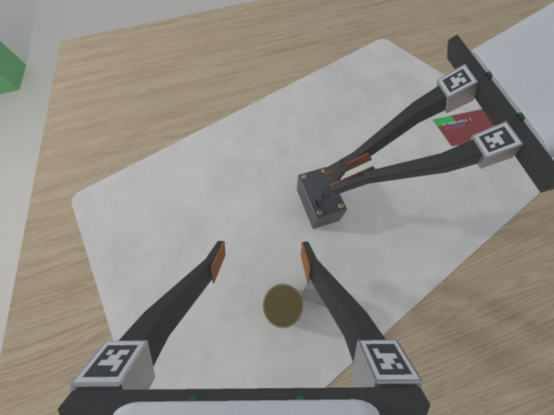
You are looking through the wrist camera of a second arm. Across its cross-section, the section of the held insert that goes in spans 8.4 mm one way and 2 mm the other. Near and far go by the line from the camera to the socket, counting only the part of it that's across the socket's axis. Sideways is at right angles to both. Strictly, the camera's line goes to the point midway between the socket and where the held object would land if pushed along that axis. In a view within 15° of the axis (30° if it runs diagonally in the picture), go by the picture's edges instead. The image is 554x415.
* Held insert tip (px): (322, 197)
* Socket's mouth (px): (317, 203)
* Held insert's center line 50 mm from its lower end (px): (336, 176)
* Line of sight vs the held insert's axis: 27 degrees
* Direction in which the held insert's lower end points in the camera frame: [-0.03, 0.34, 0.94]
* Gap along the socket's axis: 3 mm
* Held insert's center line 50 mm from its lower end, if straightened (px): (331, 172)
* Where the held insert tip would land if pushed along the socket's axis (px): (322, 198)
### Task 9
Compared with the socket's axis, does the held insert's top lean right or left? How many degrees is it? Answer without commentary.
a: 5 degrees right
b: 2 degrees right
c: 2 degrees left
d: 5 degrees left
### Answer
a
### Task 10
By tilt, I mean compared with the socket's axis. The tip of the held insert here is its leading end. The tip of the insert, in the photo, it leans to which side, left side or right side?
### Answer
left
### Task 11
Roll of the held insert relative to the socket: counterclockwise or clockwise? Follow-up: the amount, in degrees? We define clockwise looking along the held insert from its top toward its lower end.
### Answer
Hard to tell from this view: somewhere between 12 degrees clockwise and 23 degrees counterclockwise. A closer look or another angle would help.
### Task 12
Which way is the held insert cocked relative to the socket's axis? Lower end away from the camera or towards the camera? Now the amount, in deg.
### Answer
Away, 2 degrees
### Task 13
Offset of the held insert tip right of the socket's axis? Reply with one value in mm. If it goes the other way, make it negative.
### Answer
+4
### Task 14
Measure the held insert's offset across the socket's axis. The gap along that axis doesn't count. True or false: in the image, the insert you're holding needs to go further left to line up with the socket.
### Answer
True
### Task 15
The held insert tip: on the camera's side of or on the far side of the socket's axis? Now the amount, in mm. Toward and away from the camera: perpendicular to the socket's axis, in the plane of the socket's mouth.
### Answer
Far side, 7 mm
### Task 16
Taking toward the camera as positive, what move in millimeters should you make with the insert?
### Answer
7 mm
